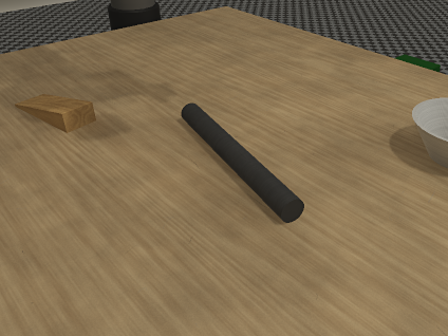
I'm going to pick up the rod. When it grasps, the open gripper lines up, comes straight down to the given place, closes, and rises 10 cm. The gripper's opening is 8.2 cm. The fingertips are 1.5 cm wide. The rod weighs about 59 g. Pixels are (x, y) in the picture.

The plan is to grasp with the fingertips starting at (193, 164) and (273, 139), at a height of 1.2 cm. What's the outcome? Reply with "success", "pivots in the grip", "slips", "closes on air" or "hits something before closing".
success
